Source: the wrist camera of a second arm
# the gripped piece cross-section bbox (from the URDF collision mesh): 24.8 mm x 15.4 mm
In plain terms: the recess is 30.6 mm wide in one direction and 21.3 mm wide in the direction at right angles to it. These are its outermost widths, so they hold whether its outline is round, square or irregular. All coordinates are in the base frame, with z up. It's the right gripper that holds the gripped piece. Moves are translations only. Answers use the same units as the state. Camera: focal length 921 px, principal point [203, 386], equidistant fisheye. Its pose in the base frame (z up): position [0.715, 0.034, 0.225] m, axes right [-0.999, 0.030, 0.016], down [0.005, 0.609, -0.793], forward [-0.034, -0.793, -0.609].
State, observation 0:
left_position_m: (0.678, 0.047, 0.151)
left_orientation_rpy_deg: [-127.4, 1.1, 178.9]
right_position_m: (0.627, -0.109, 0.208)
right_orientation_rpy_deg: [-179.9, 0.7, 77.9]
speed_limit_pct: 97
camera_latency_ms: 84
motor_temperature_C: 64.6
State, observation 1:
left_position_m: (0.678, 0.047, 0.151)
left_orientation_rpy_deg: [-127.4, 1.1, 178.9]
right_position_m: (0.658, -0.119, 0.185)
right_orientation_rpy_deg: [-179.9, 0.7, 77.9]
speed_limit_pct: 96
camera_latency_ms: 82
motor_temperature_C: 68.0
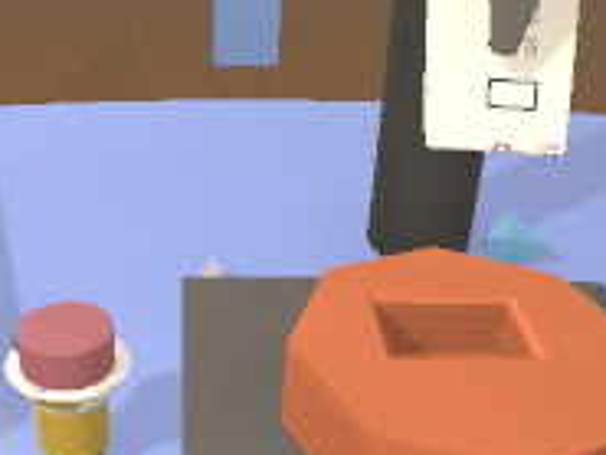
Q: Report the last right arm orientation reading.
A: [-179.9, 0.7, 77.9]

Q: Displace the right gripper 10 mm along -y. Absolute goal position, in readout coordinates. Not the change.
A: (0.658, -0.129, 0.185)

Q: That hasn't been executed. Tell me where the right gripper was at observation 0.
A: (0.627, -0.109, 0.208)

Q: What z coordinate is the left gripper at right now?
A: 0.151
